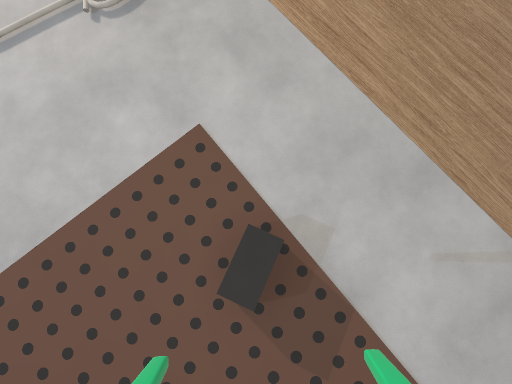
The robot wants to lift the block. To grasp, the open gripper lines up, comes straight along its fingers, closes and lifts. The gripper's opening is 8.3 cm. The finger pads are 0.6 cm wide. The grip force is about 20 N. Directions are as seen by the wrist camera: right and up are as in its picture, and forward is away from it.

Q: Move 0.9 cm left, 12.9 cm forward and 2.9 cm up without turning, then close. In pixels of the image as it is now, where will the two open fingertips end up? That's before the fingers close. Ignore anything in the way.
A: [200, 243] and [299, 239]

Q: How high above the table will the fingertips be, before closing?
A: 3.0 cm

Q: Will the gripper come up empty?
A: No.

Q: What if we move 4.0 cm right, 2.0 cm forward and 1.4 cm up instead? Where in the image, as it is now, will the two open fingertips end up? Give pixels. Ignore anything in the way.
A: [260, 310] and [431, 304]
